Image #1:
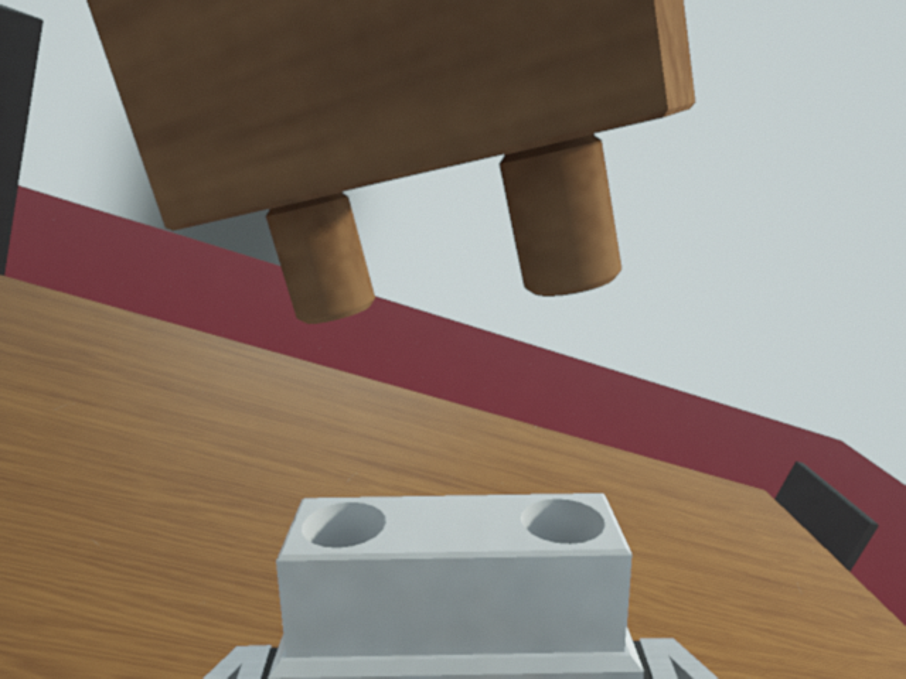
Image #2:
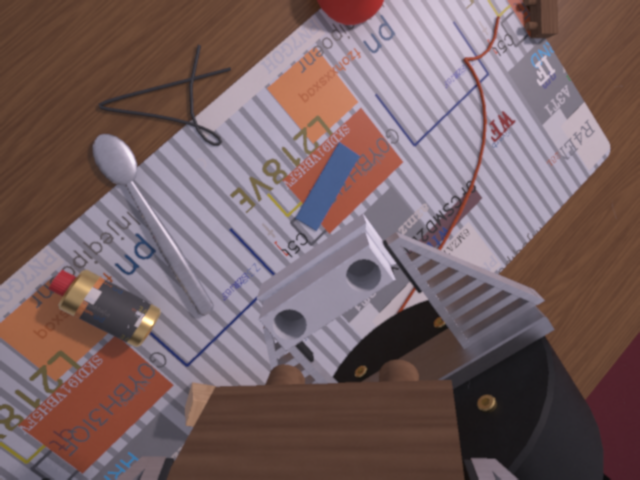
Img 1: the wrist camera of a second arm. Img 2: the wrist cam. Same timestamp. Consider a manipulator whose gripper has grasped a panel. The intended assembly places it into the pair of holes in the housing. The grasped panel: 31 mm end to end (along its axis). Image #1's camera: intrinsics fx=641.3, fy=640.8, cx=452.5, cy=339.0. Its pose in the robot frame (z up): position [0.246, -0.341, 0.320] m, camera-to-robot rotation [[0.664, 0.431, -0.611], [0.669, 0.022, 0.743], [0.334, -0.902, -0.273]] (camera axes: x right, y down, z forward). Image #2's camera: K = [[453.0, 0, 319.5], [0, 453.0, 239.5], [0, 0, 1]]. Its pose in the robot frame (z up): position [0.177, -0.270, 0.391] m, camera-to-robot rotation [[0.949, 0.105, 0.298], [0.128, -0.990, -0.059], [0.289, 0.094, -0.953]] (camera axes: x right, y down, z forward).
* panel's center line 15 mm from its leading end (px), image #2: (330, 434)
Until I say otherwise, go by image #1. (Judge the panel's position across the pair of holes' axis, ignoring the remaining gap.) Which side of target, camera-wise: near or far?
Near.
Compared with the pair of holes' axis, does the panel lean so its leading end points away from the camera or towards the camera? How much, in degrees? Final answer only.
0°
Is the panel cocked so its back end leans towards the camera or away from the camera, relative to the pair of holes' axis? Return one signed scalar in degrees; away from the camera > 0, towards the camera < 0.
0
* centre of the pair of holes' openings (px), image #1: (453, 521)
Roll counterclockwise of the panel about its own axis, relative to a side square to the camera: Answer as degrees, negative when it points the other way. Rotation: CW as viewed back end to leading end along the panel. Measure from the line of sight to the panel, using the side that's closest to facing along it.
-29
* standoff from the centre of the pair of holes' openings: 2.48 cm
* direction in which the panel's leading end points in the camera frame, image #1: [0.22, 0.94, 0.27]
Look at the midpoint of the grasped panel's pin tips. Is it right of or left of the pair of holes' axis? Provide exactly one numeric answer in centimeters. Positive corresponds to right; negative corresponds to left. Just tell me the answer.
-0.05
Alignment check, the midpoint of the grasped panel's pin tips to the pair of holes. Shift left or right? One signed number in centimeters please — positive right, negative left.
0.05
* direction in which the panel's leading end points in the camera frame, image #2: [0.17, -0.40, 0.90]
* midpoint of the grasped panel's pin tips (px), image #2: (341, 375)
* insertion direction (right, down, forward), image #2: [0.00, -0.29, 0.96]
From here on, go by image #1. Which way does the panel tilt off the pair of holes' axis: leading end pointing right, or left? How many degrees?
12° right
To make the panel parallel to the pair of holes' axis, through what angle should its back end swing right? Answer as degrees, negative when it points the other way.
12
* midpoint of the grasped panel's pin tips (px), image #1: (444, 300)
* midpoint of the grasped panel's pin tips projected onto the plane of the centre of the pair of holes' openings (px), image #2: (337, 318)
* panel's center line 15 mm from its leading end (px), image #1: (400, 117)
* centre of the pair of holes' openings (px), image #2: (326, 300)
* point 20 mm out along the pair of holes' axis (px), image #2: (327, 341)
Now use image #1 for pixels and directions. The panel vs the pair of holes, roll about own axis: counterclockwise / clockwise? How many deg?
26° clockwise
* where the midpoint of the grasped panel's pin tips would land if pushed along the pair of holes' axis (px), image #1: (448, 554)
